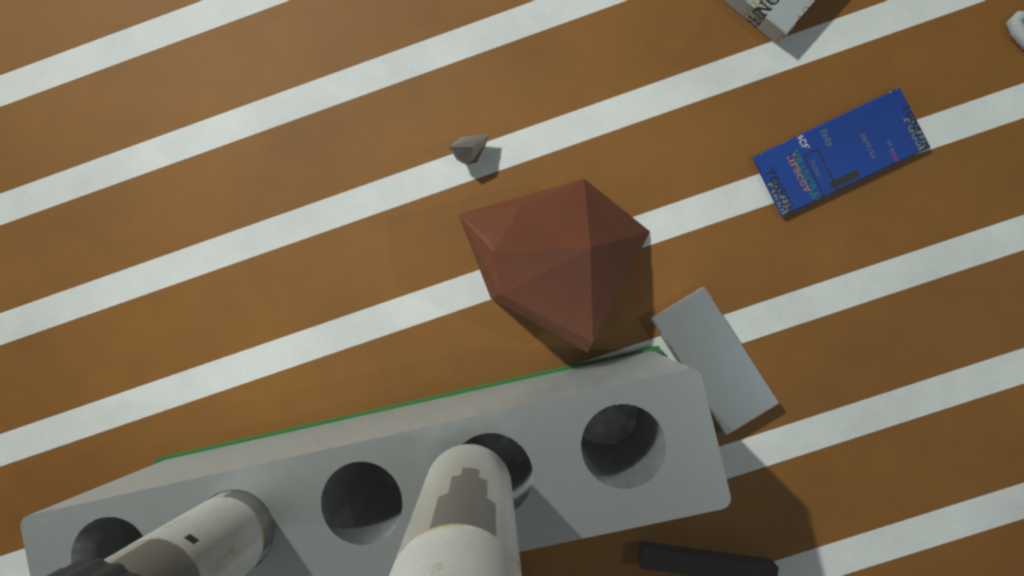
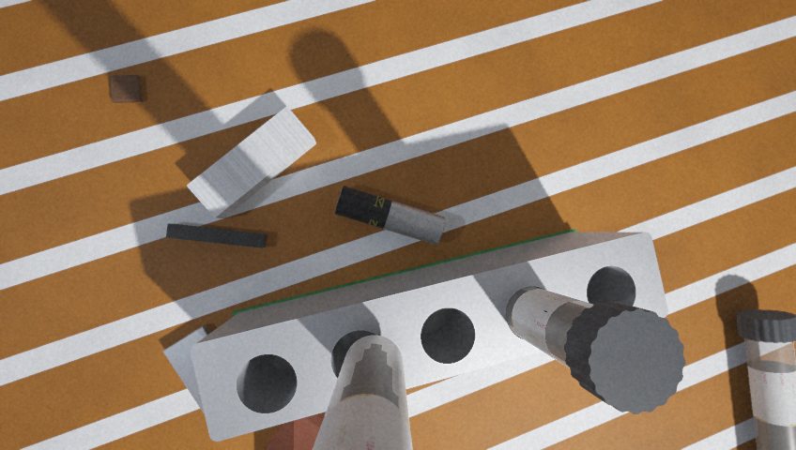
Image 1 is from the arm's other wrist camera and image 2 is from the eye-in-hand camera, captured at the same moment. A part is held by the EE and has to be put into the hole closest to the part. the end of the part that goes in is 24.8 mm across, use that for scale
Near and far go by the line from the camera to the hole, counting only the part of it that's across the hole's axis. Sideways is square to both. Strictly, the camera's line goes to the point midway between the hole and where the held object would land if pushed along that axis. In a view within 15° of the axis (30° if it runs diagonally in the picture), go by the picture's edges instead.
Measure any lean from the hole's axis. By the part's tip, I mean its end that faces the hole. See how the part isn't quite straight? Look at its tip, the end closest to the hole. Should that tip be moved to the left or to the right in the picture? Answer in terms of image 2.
Left

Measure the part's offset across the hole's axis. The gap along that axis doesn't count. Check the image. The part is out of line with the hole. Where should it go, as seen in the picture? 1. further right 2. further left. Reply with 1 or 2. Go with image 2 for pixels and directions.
2

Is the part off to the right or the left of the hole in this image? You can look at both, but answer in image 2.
The right
